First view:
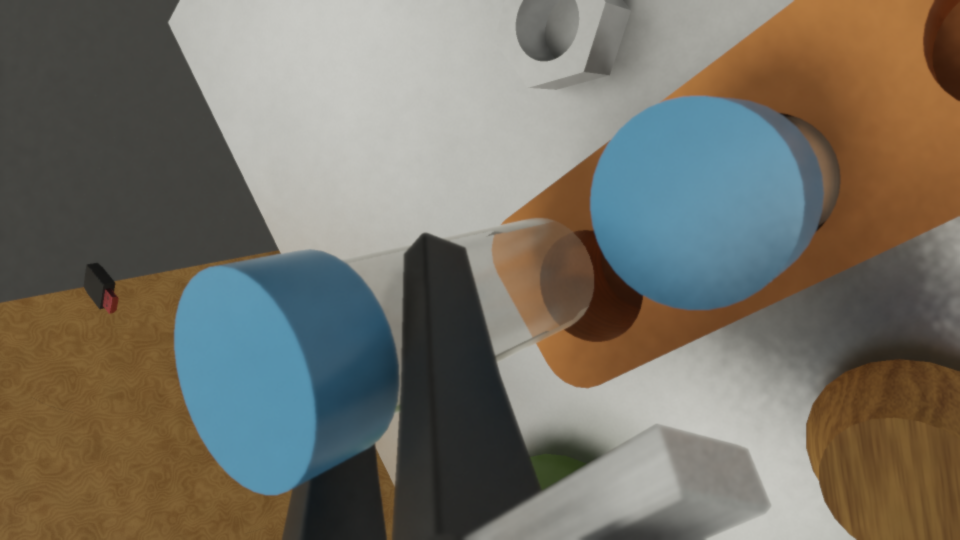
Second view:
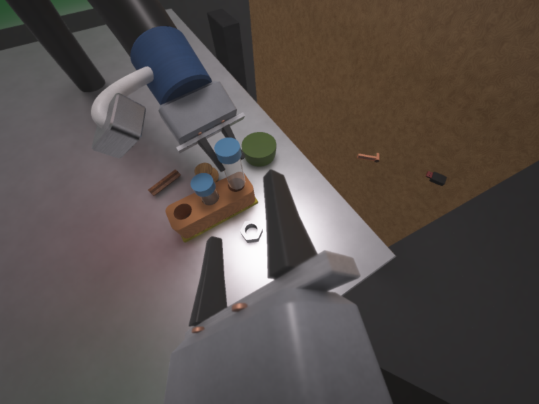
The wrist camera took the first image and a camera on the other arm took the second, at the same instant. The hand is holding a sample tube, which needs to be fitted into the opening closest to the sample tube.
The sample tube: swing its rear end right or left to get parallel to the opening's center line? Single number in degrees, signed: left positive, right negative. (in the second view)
0
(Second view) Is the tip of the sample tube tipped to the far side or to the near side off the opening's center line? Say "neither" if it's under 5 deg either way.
neither
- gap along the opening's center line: 1.38 cm
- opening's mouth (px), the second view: [236, 184]
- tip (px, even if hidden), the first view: [544, 274]
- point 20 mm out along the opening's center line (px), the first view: [547, 304]
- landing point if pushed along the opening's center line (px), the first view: [572, 264]
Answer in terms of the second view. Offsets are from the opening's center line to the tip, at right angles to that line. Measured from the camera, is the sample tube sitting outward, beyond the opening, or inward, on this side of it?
Inward
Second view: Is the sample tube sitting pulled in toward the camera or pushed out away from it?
Pulled in toward the camera, 6.5 mm.
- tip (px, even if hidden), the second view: [237, 182]
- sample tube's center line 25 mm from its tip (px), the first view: [480, 297]
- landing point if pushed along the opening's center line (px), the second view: [238, 187]
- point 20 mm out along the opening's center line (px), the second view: [234, 177]
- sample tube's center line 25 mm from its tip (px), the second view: [234, 173]
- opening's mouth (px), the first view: [588, 286]
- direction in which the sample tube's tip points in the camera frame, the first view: [0.59, -0.18, 0.78]
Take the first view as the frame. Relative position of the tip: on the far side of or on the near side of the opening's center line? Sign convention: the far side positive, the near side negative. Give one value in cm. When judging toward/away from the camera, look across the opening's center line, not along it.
0.17
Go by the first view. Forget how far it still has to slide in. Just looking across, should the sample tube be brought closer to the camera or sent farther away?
closer
